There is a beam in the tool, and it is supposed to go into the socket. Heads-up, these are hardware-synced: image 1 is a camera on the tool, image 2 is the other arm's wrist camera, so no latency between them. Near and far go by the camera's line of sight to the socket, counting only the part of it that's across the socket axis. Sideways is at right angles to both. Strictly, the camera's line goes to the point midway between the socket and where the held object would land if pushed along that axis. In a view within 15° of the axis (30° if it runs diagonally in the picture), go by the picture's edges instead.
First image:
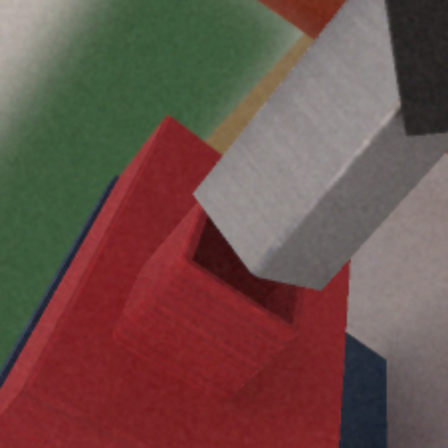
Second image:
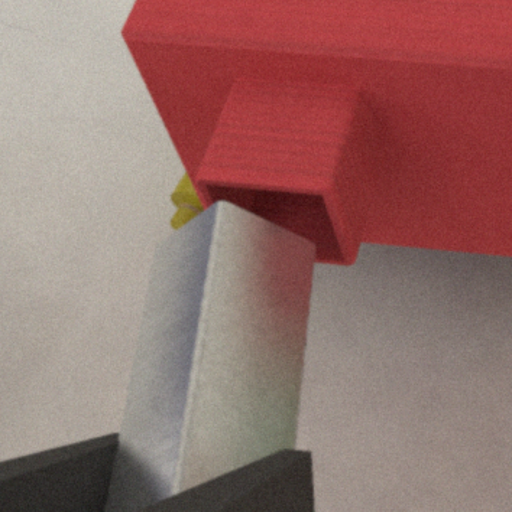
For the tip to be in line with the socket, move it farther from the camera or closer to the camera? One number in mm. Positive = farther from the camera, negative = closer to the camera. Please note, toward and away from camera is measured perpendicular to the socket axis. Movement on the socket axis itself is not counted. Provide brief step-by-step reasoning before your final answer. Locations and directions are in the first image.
The first image: tip at [260, 243], socket at [252, 261]
The second image: tip at [235, 247], socket at [276, 224]
Let g be the gap along the axis, d the offset away from the first image's camera, and s the offset to the right in the first image
s ≈ -1.1 mm
In the first image it looks 3.2 mm out along the axis: 0.86 g + 0.52 d = 3.2
In the second image it looks -5.3 mm across the axis (right is positive): 0.99 d + 0.12 s = -5.3
Solving: g = 6.9 mm, d = -5.2 mm
=> 5.2
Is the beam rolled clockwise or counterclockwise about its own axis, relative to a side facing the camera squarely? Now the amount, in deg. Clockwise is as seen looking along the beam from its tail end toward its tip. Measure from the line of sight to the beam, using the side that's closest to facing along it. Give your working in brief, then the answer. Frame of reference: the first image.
Across its tip, its midline runs from [230, 203] to [291, 284]
Square to the camera, that would run from [213, 203] to [305, 281]
So it's rolled about 35° clockwise
=> 35° clockwise
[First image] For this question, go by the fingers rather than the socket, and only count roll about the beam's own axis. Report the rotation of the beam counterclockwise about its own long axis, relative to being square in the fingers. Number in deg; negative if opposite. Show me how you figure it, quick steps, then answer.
Across its tip, its midline runs from [230, 203] to [291, 284]
Square in the fingers, that would run from [250, 213] to [271, 276]
So it's rolled about 27° counterclockwise
=> 27
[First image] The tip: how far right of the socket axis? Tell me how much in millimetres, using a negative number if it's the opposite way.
-1.1
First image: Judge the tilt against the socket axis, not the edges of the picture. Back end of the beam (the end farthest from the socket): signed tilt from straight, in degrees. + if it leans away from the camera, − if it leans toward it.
10°
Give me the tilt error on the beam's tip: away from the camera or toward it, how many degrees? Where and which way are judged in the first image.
Toward the camera, 10°
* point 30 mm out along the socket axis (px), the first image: [359, 148]
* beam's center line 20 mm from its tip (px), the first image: [334, 155]
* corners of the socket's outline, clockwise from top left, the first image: [213, 198], [301, 262], [292, 326], [192, 260]
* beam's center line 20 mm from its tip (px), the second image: [220, 351]
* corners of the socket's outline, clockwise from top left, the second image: [204, 184], [322, 195], [345, 261], [235, 251]
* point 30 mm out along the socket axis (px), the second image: [224, 378]
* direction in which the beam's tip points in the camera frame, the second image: [-0.04, -0.78, 0.63]
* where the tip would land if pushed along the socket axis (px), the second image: [247, 213]
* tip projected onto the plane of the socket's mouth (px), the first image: [237, 267]
